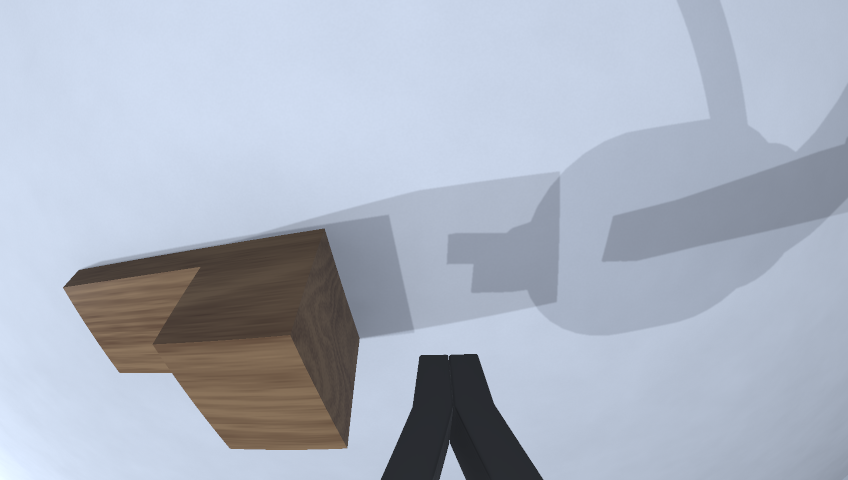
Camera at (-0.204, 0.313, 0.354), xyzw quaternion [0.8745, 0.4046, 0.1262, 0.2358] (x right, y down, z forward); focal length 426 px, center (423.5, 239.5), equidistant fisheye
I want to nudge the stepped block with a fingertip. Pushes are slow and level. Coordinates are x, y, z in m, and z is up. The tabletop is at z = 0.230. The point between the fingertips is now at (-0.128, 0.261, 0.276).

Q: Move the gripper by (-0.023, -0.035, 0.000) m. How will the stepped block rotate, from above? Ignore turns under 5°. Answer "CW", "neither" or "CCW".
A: neither

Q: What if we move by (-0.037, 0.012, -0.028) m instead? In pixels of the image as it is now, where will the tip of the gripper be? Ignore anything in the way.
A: (392, 215)

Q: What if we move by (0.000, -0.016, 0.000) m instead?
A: (404, 400)

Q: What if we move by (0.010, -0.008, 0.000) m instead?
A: (447, 404)

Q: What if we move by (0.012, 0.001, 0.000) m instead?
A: (475, 393)
